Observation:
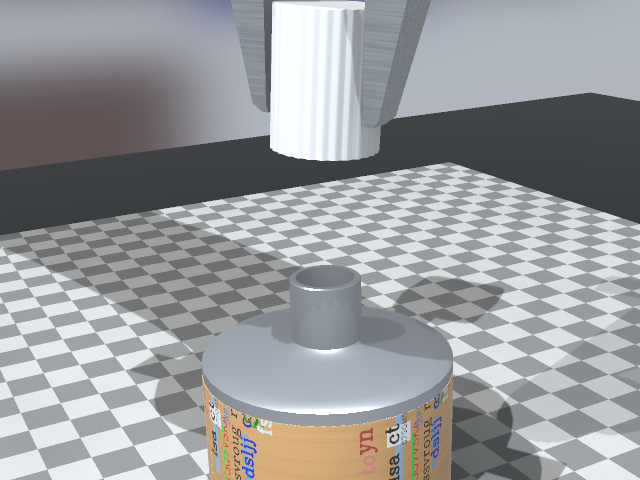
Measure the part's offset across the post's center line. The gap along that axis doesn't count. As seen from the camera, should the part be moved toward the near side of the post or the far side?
far
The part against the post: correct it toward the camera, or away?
away
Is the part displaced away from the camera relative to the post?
No
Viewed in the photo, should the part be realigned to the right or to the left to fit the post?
Left
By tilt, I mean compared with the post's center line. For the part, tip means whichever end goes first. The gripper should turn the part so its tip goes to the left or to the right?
So the tip goes to the right.
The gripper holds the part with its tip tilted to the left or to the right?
The tip is tilted to the left.
